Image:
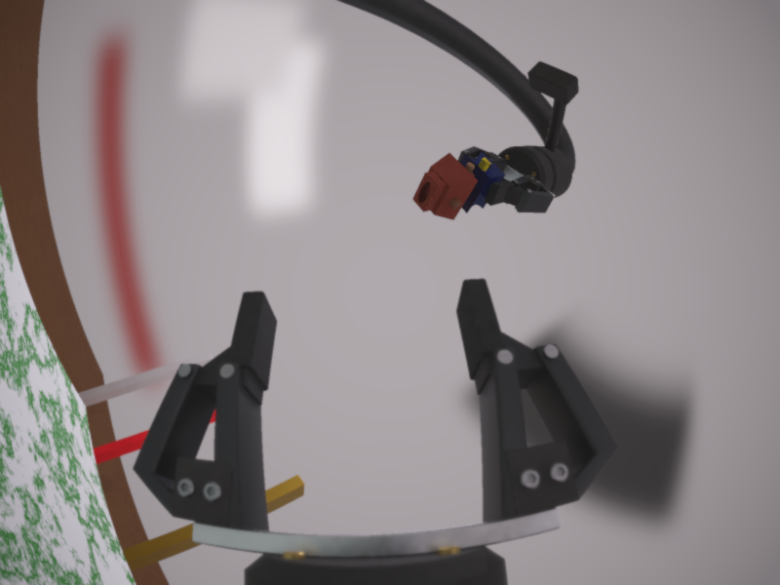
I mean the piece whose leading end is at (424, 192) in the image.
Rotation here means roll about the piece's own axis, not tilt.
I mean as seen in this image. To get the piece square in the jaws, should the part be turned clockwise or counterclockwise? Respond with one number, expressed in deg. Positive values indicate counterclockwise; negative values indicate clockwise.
11
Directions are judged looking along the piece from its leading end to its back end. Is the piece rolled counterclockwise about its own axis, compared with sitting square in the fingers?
no
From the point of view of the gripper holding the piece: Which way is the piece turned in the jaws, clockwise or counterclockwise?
counterclockwise
